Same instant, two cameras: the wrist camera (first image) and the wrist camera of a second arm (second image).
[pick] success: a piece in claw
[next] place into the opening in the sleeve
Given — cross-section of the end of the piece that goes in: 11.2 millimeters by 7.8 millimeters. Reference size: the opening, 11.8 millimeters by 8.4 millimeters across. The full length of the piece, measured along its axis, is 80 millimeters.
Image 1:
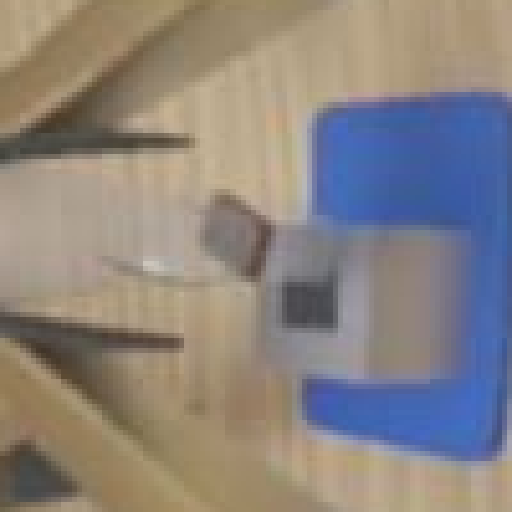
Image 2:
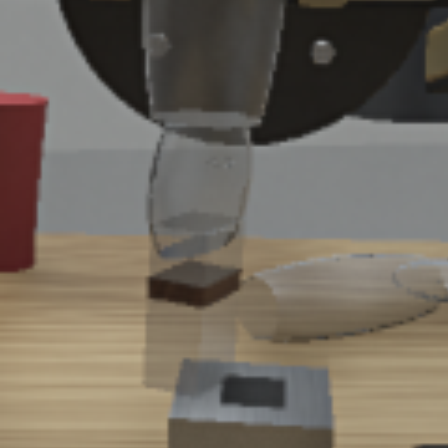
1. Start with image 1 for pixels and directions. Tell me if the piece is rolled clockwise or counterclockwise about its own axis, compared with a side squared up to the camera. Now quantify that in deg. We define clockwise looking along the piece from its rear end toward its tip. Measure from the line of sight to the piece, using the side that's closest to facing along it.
clockwise, 23 degrees
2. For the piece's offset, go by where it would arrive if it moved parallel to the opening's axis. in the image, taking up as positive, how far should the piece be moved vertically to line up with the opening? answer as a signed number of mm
-9 mm
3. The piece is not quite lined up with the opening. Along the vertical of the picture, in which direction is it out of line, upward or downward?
Upward
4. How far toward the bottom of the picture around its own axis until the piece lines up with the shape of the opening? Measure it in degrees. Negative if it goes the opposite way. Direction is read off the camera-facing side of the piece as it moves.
-22
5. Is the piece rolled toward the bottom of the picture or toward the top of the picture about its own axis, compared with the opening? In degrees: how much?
down, 22 degrees
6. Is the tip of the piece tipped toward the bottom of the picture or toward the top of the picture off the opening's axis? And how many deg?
up, 1 degree
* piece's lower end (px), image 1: [309, 236]
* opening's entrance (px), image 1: [309, 299]
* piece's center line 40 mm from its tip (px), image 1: [64, 234]
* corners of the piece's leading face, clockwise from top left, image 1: [293, 196], [340, 227], [325, 278], [280, 245]
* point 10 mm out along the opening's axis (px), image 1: [255, 299]
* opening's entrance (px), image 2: [253, 391]
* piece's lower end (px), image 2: [188, 381]
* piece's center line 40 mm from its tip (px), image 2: [209, 73]
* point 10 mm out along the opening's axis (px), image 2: [257, 317]
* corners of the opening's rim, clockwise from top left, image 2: [223, 375], [285, 378], [285, 408], [219, 404]
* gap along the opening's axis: 1 mm
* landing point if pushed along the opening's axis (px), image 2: [188, 386]
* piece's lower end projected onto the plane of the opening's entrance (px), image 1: [313, 236]
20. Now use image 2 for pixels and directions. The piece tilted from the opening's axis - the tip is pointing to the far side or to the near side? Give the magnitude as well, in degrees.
0 degrees
